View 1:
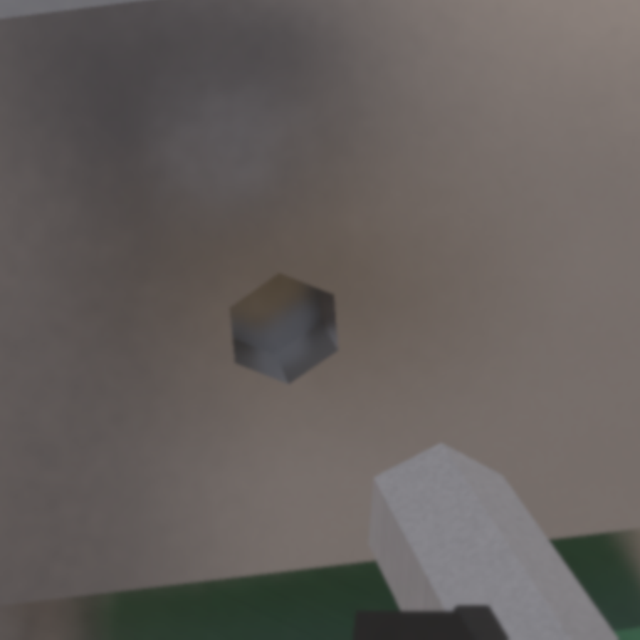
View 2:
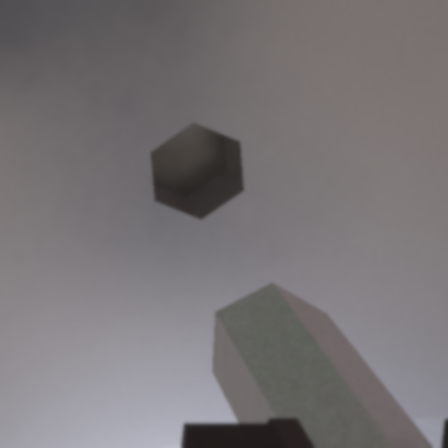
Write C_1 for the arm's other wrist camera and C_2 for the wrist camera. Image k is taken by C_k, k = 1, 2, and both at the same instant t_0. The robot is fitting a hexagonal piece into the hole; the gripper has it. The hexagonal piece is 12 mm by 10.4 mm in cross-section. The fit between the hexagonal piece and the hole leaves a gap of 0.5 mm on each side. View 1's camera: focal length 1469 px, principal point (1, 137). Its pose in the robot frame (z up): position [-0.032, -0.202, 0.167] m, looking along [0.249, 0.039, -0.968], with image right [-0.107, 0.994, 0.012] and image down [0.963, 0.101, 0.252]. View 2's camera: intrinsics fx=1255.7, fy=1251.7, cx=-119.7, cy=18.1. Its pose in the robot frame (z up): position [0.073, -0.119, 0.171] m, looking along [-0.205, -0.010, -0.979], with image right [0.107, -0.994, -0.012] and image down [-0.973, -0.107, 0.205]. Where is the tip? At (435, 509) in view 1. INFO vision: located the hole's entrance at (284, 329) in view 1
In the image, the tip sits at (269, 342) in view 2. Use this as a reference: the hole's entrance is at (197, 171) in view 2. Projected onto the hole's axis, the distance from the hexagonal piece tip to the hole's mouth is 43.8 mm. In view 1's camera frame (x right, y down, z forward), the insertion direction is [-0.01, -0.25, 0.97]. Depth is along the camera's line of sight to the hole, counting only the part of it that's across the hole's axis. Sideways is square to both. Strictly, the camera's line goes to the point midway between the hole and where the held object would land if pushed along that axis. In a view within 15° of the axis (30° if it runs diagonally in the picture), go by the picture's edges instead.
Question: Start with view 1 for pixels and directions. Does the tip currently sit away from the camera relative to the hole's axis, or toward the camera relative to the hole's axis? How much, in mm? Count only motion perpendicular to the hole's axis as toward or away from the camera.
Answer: 0 mm

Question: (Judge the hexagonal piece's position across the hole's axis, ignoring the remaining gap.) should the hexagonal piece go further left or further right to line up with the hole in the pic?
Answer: further left

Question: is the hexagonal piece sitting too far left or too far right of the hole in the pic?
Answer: too far right

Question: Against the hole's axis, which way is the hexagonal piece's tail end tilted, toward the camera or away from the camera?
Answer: away

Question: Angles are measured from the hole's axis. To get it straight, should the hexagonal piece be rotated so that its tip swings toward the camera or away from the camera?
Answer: Away from the camera

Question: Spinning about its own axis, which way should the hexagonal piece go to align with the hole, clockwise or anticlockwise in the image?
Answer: It should go anticlockwise.

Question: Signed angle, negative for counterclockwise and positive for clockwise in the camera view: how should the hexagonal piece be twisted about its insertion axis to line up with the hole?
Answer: -7.3°
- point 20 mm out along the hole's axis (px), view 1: (325, 407)
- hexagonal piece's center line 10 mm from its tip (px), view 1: (477, 580)
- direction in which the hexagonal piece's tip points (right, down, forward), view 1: [-0.03, -0.29, 0.96]
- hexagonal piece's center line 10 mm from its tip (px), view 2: (300, 391)
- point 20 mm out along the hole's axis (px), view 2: (238, 229)
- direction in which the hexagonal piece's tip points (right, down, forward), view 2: [0.03, -0.17, 0.98]
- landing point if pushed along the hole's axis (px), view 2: (170, 187)
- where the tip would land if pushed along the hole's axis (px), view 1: (315, 311)
